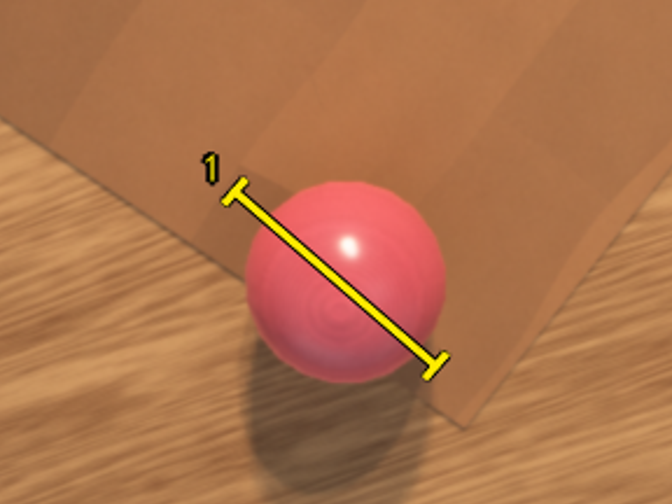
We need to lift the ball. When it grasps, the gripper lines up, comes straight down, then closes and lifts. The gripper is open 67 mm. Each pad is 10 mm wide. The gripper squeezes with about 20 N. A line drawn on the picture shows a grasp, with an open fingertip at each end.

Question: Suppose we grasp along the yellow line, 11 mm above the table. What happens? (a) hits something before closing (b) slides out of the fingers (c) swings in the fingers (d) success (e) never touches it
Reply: d
